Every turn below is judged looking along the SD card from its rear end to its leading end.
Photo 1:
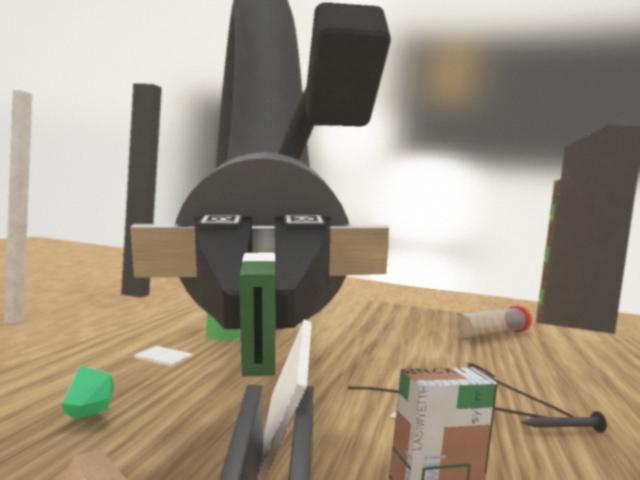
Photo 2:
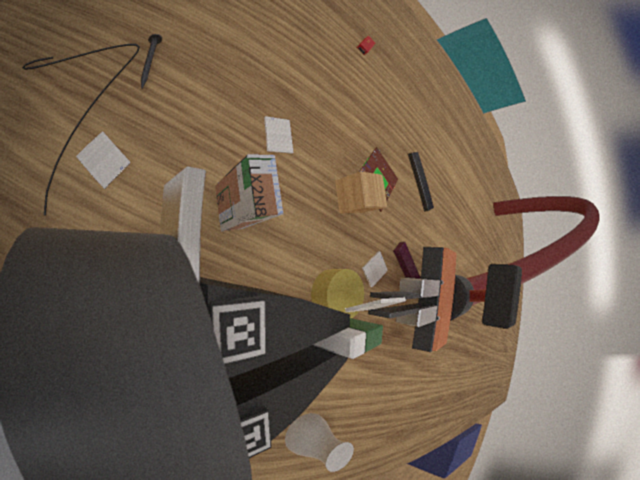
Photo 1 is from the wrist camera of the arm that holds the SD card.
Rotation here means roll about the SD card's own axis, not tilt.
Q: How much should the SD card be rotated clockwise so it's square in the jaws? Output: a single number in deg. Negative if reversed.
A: -20.9
